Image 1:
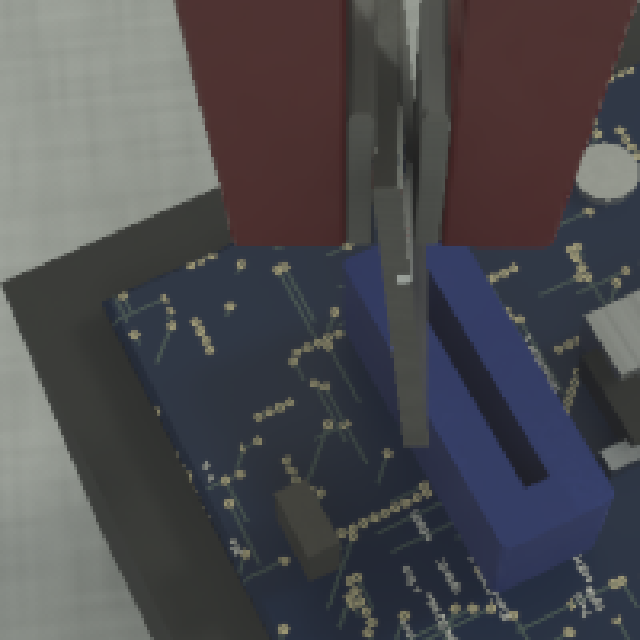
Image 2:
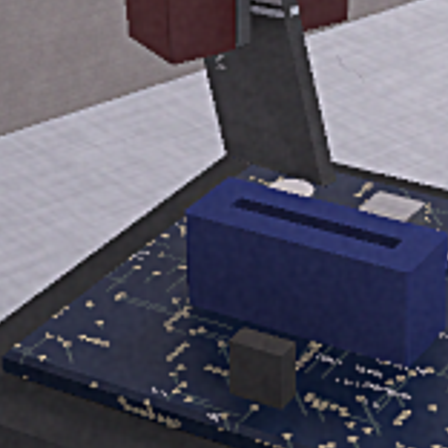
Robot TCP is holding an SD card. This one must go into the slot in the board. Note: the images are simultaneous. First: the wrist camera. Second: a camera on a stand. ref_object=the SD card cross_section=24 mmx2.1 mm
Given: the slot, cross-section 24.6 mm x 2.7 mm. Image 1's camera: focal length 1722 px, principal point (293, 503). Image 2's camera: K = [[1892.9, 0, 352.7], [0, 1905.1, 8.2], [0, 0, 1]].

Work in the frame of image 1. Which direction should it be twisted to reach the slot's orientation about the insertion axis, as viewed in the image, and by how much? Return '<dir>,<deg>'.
counterclockwise,27
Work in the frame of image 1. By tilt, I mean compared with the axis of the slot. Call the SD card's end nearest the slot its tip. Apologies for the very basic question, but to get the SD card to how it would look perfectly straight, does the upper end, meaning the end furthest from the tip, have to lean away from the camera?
No
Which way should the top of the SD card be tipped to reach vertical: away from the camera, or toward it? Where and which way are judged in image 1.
toward
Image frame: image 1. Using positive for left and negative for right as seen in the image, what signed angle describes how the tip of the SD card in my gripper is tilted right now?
-7°
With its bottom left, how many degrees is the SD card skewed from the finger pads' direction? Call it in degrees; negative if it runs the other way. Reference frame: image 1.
-6
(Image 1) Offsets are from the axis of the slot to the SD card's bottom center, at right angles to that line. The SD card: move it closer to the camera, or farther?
Farther
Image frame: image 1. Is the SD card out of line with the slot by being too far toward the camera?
Yes
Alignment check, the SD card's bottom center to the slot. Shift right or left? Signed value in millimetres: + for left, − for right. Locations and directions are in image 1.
-5.9
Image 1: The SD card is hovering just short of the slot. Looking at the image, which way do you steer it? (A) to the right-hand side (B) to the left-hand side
A
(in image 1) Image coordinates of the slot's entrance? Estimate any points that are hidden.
(475, 375)
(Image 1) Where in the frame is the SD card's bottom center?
(415, 339)
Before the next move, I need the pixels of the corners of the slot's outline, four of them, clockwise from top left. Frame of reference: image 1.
(403, 279), (428, 268), (550, 476), (524, 488)
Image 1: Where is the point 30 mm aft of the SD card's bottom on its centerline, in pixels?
(389, 91)
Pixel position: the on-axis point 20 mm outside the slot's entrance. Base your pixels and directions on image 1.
(491, 277)
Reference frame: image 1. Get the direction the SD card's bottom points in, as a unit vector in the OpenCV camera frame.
[0.12, 0.55, 0.83]
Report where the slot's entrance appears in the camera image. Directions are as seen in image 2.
(315, 222)
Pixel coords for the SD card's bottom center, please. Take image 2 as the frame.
(279, 168)
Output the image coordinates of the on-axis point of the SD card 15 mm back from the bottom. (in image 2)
(253, 57)
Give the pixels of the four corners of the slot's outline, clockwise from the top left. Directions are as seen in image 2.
(230, 205), (240, 197), (403, 239), (393, 248)
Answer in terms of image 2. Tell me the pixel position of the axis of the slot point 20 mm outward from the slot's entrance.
(314, 82)
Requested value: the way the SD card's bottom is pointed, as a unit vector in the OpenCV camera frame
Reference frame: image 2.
[0.20, 0.95, 0.24]
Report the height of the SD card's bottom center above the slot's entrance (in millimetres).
9.9 mm
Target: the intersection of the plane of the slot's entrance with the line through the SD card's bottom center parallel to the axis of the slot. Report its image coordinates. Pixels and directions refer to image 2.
(280, 238)
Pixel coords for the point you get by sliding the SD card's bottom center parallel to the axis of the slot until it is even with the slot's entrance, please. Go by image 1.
(411, 384)
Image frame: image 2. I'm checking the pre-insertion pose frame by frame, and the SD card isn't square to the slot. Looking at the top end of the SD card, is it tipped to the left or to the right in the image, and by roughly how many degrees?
To the left, about 12°
